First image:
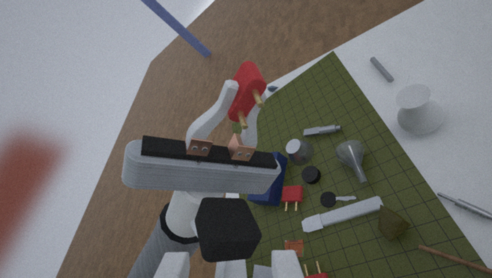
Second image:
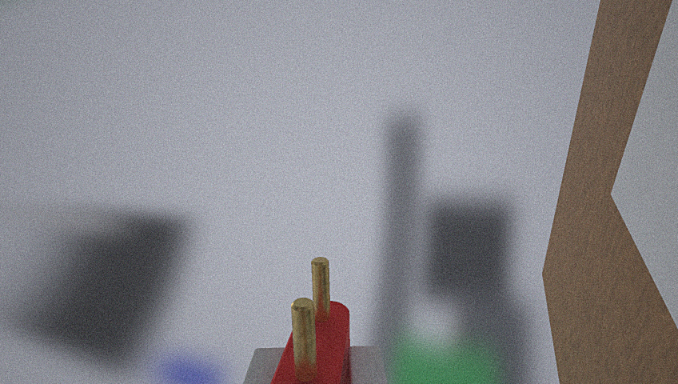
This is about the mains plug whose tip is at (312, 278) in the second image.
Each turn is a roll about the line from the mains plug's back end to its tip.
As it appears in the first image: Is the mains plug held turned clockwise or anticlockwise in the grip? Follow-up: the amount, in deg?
clockwise, 8°

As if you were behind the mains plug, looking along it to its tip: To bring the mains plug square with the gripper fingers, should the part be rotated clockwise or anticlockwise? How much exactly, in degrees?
clockwise, 8°

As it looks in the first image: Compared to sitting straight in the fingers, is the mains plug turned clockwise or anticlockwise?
clockwise

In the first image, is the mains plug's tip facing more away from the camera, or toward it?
toward
